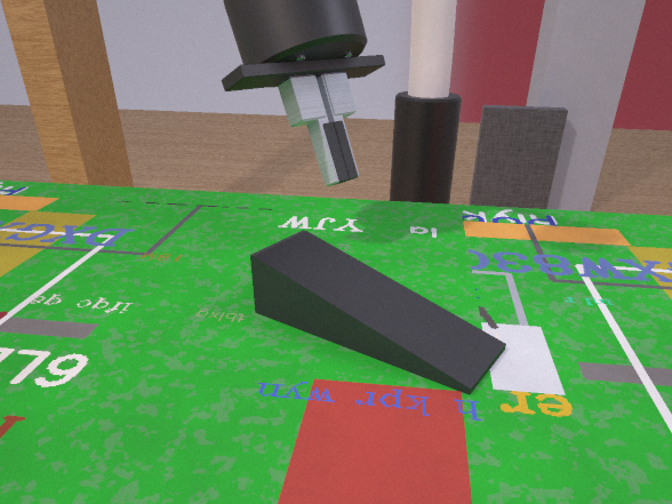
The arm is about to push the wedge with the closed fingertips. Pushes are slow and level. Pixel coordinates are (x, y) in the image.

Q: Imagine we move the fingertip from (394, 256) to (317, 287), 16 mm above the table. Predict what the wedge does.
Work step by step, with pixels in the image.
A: In the image, it goes mostly left.
The center of mass is at (347, 301). Projected to the push's height, it's at (347, 290).
The push's line passes above the center of mass.
Pushing left, above the center of mass, turns it counterclockwise.
Answer: It slides, and turns counterclockwise by about 30° (seen from above).
